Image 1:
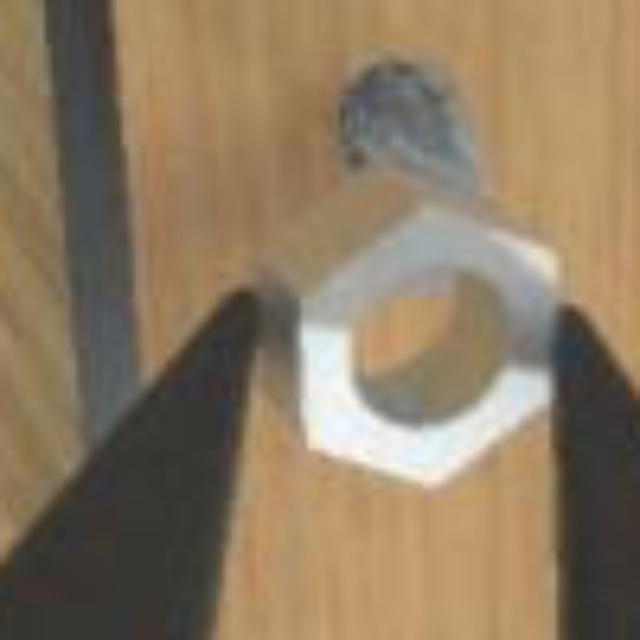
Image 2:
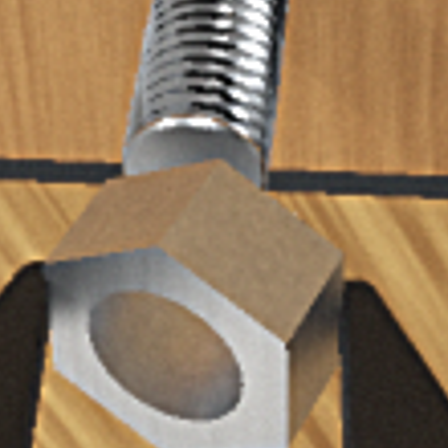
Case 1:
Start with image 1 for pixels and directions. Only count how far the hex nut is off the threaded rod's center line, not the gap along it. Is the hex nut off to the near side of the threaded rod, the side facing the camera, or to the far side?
far
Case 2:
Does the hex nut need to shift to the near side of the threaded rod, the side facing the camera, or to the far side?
near
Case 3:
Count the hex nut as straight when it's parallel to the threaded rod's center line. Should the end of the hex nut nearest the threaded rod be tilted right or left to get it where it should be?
right
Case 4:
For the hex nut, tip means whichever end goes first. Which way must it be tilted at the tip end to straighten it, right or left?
right
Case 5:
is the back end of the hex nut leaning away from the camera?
yes
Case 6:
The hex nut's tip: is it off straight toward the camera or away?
Toward, by 2.9°.
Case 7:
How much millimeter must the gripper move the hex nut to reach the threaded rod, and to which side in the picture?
3.8 mm to the right
